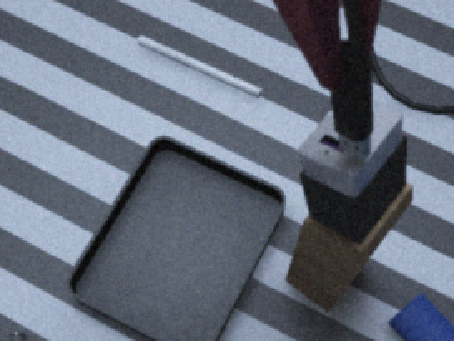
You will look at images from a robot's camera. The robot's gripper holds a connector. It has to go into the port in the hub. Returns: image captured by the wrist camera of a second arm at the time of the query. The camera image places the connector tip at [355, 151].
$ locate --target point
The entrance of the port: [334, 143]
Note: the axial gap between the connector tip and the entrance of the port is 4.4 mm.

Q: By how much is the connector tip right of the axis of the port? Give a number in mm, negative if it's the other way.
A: 8
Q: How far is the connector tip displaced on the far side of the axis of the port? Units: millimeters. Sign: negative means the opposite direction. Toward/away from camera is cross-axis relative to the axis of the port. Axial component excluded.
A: -9
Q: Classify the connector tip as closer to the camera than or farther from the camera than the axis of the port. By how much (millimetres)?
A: closer, 9 mm
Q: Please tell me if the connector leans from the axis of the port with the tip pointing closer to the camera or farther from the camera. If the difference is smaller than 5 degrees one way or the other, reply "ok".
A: ok
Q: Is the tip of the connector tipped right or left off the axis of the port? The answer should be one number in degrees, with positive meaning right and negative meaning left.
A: -1
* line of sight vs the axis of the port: 40 degrees
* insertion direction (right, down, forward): [0.25, 0.45, 0.86]
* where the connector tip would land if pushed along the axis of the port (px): [355, 158]
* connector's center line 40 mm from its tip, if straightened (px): [347, 72]
